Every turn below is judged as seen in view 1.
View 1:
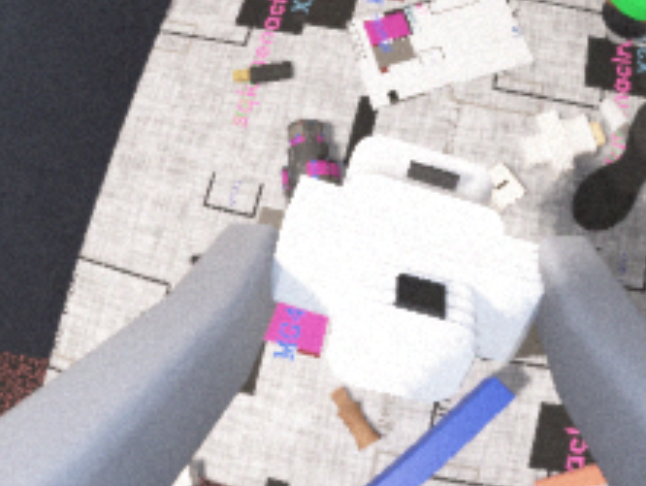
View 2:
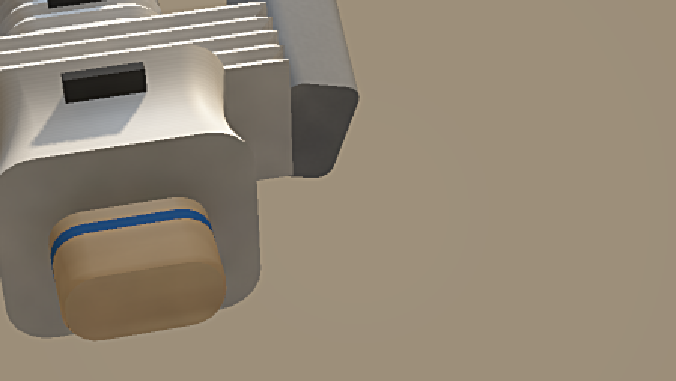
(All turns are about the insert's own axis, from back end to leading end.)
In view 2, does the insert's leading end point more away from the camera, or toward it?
toward

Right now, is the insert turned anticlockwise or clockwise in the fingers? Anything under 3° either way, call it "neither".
clockwise

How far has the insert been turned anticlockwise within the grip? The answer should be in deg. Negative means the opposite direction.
-15.8
